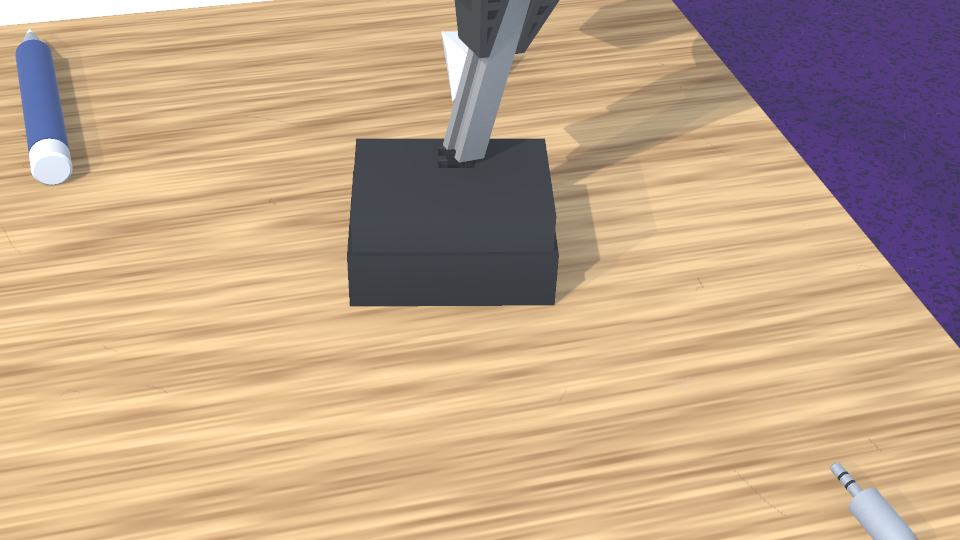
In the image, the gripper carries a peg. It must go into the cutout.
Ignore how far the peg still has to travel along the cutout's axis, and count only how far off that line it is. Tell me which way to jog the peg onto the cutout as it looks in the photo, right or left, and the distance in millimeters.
Left, 2.2 millimeters
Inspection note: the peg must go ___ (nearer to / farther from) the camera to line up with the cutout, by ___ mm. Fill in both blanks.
Farther from, 1.0 mm
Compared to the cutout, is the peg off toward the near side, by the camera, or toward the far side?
Toward the near side, 1.0 mm.
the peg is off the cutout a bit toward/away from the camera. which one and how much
toward, 1.0 mm
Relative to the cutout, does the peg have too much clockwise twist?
No.
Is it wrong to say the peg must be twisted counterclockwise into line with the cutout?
Yes
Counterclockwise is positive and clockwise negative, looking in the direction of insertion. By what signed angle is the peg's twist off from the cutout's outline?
+32°
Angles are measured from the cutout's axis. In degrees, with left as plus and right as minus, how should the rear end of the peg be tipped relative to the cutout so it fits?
+12°
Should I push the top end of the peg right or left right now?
Left
